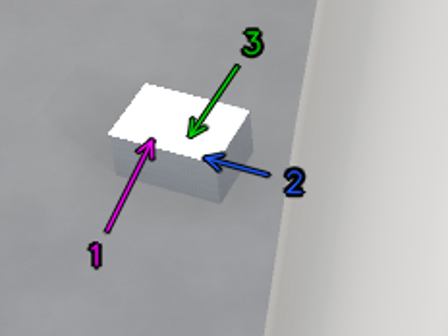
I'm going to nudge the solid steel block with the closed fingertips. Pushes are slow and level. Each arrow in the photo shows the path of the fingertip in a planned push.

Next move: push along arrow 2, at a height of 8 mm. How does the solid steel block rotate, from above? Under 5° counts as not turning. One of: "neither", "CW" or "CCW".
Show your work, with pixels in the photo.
The push goes from (268, 175) to (206, 158).
In the photo, it goes mostly left.
The center of mass is at (182, 143). Projected to the push's height, it's at (183, 152).
The push's line passes through the center of mass.
Pushing left, through the center of mass, slides it with almost no turn.
Answer: neither
